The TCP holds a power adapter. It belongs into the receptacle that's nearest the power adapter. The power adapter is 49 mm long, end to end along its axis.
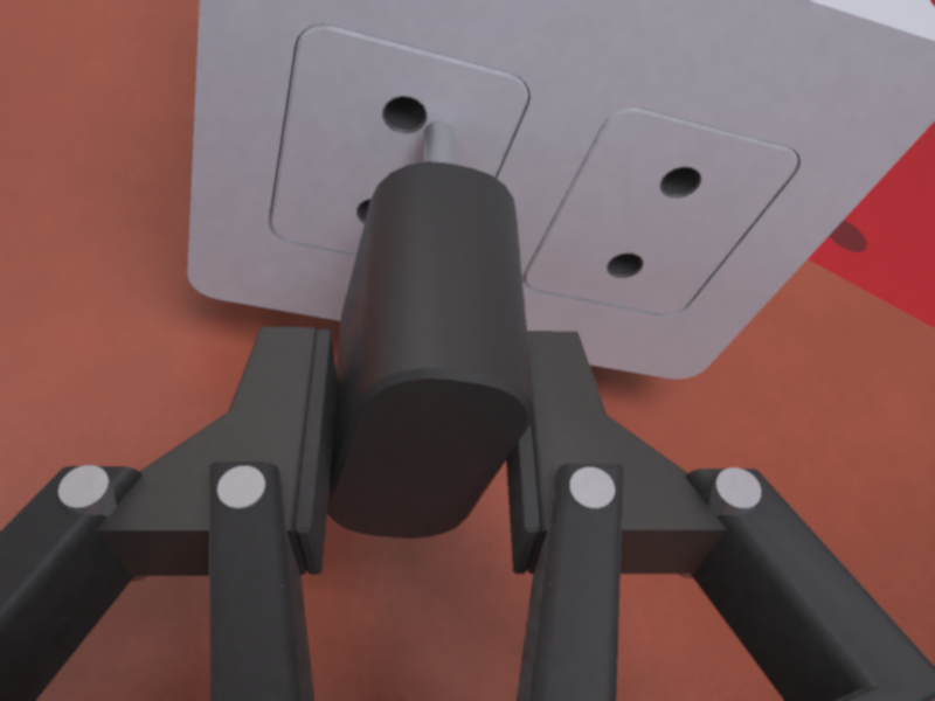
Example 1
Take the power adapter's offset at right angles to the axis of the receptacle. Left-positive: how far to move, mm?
5.1 mm

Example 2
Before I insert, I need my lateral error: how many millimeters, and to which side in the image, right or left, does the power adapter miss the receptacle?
5.1 mm, right

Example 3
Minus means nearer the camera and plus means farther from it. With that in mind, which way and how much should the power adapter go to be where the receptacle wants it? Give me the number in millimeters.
-2.1 mm

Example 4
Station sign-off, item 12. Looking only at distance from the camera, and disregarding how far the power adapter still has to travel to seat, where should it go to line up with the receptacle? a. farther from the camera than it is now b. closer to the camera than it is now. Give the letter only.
b

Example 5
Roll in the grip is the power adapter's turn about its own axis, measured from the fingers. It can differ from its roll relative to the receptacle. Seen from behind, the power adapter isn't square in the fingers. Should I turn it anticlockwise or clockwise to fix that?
anticlockwise

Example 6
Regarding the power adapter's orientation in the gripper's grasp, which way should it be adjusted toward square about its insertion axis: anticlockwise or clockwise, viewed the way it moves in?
Anticlockwise

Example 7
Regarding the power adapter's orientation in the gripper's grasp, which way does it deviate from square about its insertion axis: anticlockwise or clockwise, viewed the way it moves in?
Clockwise
